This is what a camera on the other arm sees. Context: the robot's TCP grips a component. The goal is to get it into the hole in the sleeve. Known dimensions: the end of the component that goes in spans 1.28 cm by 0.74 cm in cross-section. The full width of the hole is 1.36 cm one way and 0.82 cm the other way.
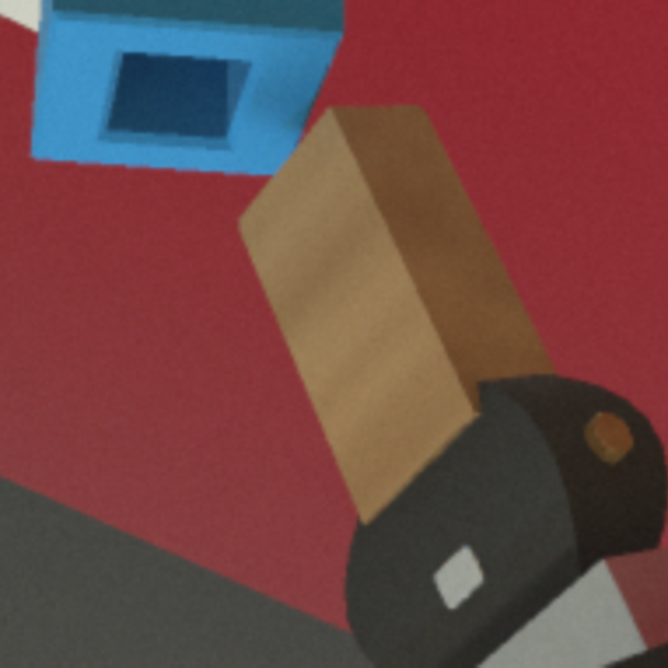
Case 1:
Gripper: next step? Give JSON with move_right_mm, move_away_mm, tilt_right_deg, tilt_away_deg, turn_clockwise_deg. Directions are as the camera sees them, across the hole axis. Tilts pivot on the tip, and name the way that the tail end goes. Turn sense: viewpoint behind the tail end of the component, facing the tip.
{"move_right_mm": -9.7, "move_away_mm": -1.2, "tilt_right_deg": -22, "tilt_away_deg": 7, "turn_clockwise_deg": -23}
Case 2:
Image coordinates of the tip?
(327, 162)
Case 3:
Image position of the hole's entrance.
(177, 103)
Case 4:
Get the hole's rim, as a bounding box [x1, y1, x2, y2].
[105, 55, 254, 147]
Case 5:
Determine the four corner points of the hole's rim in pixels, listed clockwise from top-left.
(124, 55), (254, 65), (226, 147), (105, 138)
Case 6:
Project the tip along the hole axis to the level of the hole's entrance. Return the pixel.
(326, 113)
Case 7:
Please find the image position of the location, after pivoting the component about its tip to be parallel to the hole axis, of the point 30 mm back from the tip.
(333, 659)
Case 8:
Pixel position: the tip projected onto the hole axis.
(175, 152)
